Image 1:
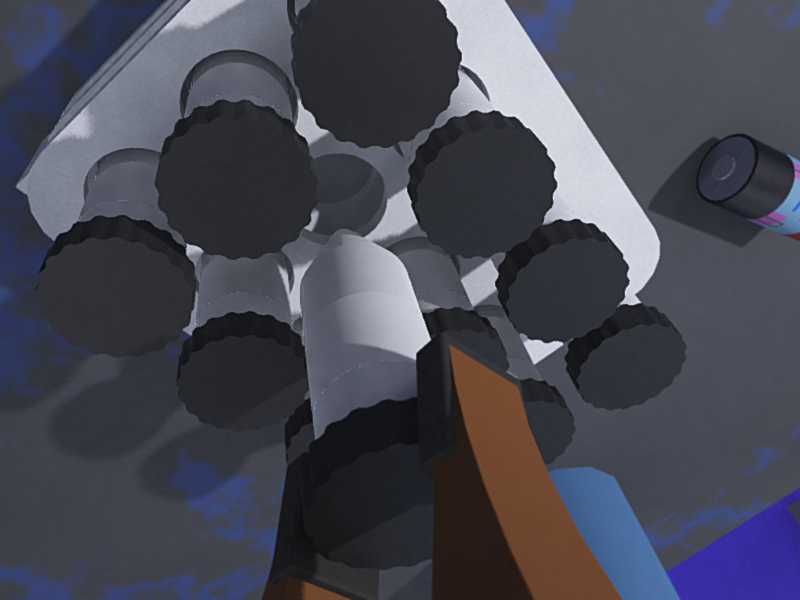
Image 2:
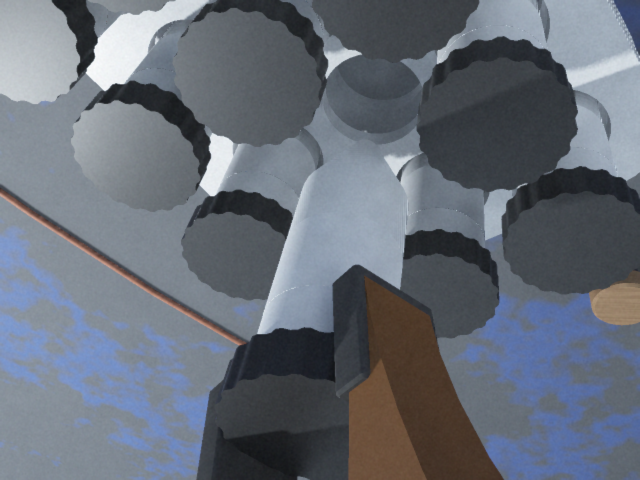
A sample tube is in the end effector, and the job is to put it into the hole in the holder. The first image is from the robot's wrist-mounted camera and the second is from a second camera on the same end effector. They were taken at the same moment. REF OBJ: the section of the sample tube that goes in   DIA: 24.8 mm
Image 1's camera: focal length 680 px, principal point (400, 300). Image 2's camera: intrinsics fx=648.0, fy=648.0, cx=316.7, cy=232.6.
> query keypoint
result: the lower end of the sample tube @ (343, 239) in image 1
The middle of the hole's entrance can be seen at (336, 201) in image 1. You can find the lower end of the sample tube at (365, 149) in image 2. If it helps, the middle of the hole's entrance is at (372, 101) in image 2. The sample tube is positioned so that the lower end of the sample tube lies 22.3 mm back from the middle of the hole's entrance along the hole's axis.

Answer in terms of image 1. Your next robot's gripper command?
It's lined up and straight, so guide it straight in.
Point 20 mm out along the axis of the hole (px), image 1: (345, 238)
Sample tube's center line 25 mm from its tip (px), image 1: (356, 297)
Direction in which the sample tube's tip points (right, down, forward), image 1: [-0.18, -0.58, 0.79]
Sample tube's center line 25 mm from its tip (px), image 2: (352, 211)
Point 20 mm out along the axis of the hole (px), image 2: (364, 140)
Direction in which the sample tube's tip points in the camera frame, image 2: [0.17, -0.66, 0.74]
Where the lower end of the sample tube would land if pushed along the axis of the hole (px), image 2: (374, 105)
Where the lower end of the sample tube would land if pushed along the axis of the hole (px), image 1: (334, 198)
